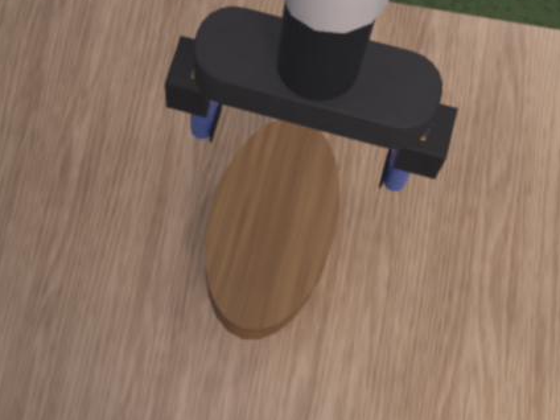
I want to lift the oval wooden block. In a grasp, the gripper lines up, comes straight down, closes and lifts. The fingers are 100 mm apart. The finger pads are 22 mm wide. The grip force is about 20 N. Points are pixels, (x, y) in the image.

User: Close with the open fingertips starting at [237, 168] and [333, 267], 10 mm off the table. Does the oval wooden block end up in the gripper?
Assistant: No.
